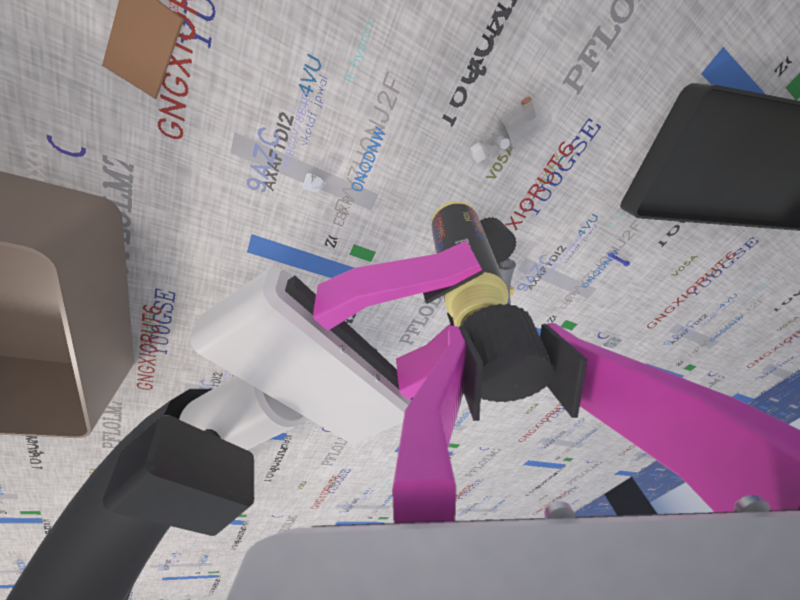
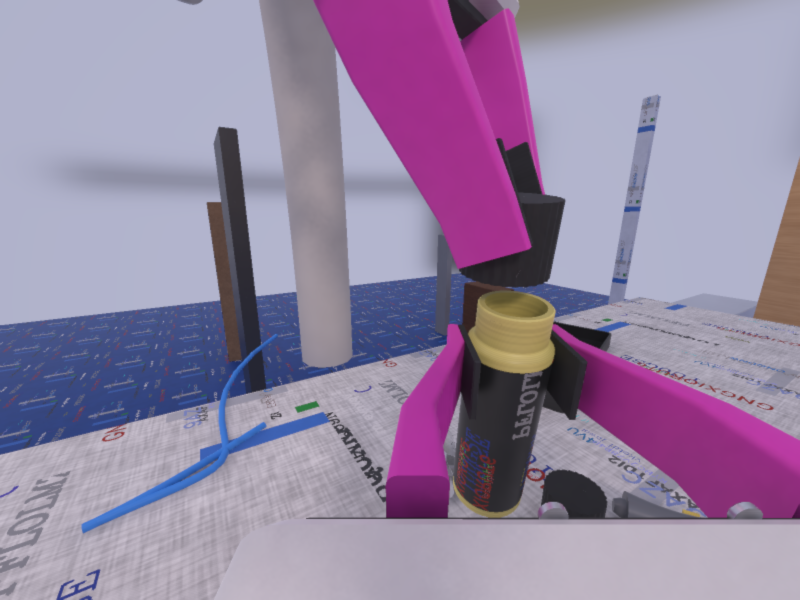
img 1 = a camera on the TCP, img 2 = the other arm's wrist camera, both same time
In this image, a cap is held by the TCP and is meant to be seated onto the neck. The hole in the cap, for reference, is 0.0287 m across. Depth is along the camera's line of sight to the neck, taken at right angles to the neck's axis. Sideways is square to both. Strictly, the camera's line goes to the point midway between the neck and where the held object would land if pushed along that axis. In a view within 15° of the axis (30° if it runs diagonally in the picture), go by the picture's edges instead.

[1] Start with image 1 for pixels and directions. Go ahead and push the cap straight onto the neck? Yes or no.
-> No. Move the cap 4.4 mm left and 5.7 mm farther from the camera. Then guide it straight on.
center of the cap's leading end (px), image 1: [495, 329]
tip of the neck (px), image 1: [483, 323]
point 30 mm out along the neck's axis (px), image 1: [497, 373]
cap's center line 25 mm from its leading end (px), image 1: [509, 375]
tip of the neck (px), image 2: [515, 303]
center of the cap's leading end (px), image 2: [502, 271]
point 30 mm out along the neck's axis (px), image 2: [528, 223]
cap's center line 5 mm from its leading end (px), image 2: [504, 258]
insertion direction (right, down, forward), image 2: [0.00, 0.91, 0.41]
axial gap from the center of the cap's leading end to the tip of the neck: 11.0 mm
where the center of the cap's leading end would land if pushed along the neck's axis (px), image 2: [499, 298]
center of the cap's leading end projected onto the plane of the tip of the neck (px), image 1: [489, 313]
